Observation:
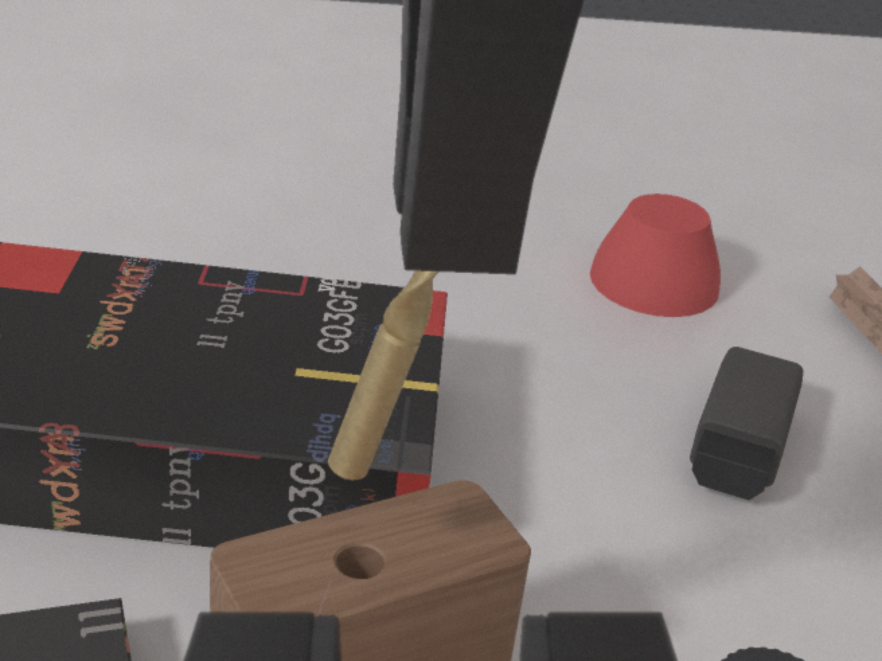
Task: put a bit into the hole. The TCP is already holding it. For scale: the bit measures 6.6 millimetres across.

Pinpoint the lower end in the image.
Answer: [346, 468]
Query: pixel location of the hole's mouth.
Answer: [360, 560]
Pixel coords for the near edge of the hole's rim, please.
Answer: [359, 577]
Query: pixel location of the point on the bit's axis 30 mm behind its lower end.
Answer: [405, 319]
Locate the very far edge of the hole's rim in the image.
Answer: [361, 544]
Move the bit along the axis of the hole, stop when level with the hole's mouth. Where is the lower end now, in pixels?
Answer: [339, 563]
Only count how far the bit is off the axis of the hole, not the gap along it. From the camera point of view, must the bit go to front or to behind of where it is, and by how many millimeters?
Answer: To behind, 1.1 mm
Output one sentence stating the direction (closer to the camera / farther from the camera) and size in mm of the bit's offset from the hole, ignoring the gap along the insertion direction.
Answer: The bit is 1.1 mm closer to the camera.
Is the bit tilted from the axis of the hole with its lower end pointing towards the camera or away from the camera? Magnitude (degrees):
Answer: Towards, 1°
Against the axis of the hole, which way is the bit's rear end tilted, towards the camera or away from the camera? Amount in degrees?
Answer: Away, 1°
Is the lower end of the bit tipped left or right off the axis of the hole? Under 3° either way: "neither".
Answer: Left
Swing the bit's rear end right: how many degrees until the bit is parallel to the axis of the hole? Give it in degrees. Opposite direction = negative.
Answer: -14
